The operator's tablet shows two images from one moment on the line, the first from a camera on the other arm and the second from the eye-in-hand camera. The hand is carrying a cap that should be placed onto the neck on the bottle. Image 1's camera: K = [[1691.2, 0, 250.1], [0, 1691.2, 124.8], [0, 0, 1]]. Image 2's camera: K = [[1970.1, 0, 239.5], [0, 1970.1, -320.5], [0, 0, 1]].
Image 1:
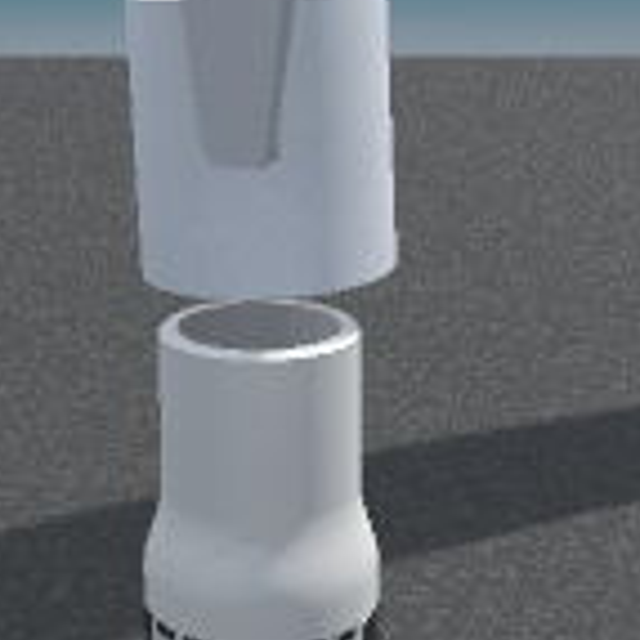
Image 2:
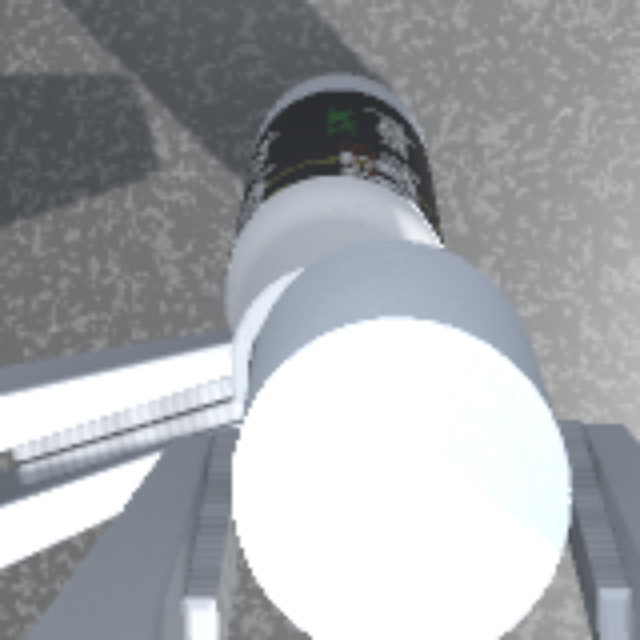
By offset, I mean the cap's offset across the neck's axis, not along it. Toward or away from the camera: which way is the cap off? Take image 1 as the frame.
Away from the camera
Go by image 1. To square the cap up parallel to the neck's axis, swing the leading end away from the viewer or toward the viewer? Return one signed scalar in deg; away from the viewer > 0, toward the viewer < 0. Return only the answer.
1
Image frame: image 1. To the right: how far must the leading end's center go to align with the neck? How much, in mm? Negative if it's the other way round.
-1
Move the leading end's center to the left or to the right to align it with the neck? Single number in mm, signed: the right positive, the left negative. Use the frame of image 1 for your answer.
-1
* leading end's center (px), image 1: (269, 268)
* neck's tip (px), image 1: (259, 325)
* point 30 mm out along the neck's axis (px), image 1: (257, 4)
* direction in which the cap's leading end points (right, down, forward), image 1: [0.05, 0.99, 0.16]
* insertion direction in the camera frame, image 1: [0.01, 0.98, 0.17]
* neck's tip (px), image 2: (336, 372)
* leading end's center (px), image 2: (393, 383)
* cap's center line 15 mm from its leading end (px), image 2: (397, 438)
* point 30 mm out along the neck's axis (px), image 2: (333, 508)
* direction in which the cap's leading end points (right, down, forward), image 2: [0.06, 0.07, 1.00]
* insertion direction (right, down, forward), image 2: [0.06, 0.02, 1.00]
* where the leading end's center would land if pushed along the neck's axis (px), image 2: (392, 367)
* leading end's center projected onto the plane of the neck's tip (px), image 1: (269, 310)
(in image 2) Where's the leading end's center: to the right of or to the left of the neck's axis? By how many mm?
right, 5 mm
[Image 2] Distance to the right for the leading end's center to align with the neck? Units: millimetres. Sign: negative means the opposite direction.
-5
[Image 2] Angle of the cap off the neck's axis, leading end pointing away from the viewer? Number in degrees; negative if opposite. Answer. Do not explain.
3
